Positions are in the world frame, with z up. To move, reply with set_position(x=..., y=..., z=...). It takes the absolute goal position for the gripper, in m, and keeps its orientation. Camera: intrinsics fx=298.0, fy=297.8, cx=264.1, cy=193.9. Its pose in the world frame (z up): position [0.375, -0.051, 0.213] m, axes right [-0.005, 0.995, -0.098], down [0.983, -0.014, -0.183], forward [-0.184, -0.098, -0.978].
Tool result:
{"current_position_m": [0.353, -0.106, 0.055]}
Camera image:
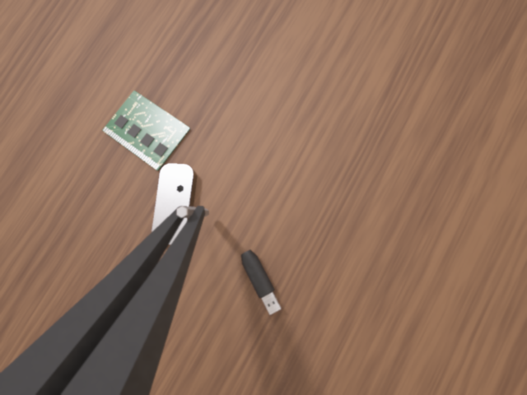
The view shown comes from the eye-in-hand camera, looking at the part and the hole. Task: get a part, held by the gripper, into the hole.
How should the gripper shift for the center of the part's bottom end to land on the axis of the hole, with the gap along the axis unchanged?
set_position(x=0.335, y=-0.126, z=0.055)
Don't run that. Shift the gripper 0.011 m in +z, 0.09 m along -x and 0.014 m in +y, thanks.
set_position(x=0.263, y=-0.092, z=0.066)
